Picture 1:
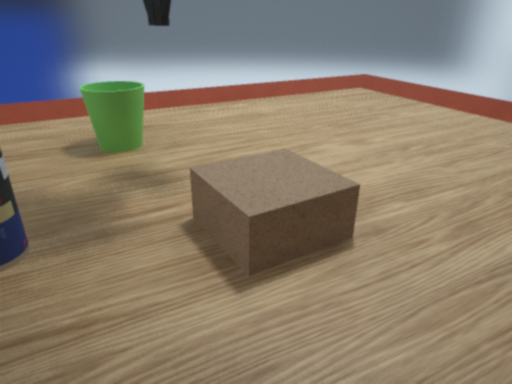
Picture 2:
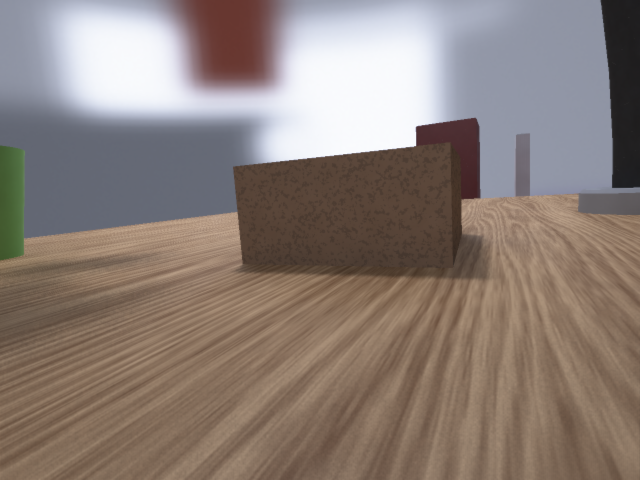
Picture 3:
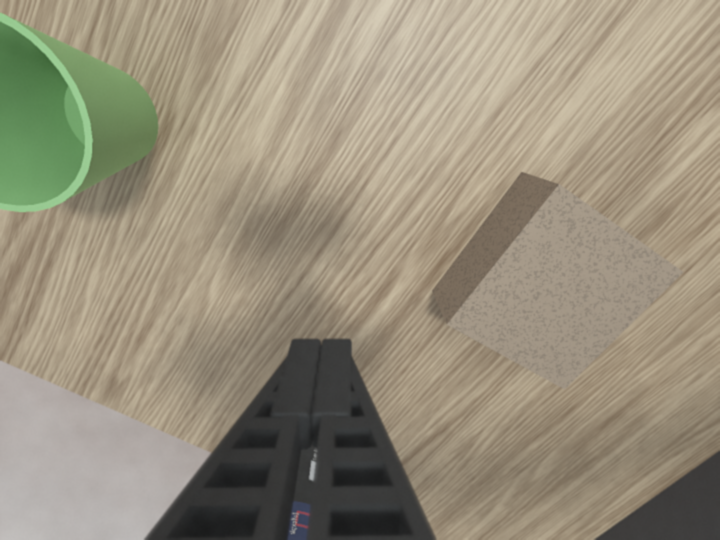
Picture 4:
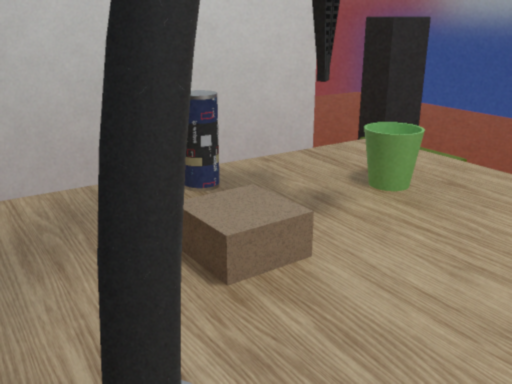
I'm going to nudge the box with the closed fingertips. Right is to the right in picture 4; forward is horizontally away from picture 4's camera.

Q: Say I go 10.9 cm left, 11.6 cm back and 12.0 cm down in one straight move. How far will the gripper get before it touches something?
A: About 18.7 cm
